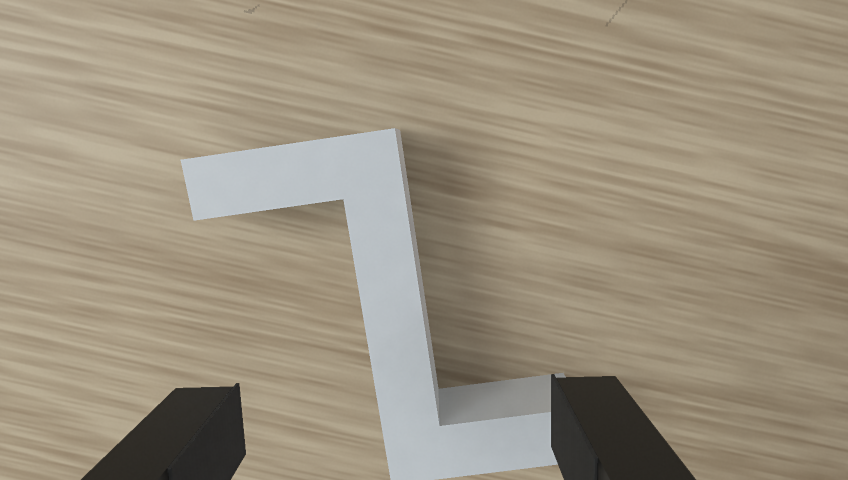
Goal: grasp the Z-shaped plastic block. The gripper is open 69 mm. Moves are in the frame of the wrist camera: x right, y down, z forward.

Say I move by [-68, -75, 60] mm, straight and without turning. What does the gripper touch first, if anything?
The Z-shaped plastic block

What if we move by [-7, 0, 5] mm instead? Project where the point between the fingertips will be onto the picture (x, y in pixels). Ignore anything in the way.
[366, 408]

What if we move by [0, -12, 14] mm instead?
[398, 348]
